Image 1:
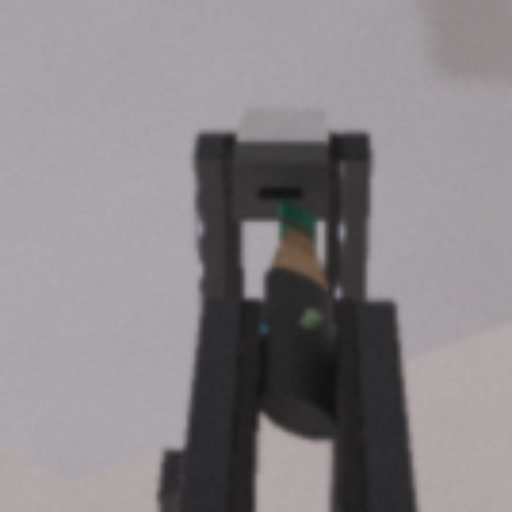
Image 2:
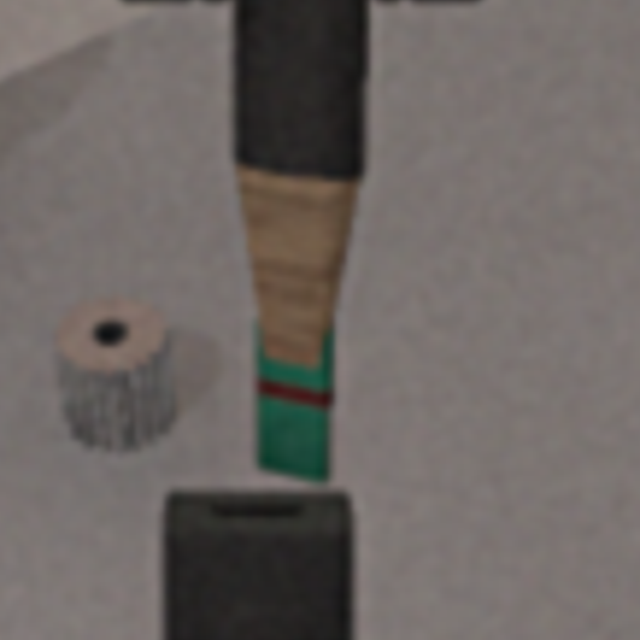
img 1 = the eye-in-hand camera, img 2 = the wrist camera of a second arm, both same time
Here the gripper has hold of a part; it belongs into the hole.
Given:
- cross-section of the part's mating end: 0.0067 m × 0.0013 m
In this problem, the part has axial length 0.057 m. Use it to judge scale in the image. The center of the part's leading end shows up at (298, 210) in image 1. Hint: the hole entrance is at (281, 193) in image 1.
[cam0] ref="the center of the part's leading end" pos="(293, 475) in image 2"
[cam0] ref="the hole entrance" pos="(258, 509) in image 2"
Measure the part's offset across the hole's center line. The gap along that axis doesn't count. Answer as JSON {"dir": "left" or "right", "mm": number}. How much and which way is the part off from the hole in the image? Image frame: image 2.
{"dir": "right", "mm": 2.9}

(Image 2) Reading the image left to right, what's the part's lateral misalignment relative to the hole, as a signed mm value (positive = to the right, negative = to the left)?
+2.9 mm

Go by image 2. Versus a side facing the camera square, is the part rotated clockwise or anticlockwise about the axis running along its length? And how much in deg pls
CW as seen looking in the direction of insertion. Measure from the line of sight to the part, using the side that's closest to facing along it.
Unclear from this view: somewhere between 37 degrees clockwise and 3 degrees clockwise. I'd look again from closer, or from another side.

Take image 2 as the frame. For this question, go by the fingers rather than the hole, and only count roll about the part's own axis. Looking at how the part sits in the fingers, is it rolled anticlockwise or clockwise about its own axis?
Clockwise

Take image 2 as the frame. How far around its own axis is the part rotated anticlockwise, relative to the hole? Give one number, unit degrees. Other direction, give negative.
-31

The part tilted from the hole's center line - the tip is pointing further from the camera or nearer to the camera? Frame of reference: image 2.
Further

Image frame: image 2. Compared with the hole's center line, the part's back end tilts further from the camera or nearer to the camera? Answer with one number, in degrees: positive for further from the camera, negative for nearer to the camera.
-6

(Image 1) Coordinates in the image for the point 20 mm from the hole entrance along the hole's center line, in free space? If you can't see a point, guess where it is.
(278, 239)

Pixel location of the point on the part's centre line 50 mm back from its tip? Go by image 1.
(298, 385)

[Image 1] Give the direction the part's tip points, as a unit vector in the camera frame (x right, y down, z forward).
[0.00, -0.48, 0.88]

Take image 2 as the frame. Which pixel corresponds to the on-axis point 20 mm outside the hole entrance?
(258, 272)

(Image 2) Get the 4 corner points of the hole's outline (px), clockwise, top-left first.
(213, 505), (303, 505), (303, 514), (212, 514)

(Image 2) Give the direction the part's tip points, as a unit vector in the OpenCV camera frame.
[0.00, 0.87, 0.49]

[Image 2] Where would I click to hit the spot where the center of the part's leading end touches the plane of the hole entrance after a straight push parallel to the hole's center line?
(293, 516)

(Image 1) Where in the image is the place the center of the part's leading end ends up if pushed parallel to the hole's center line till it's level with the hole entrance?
(298, 202)

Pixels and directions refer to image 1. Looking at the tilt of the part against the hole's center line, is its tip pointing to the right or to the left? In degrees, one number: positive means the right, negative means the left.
0
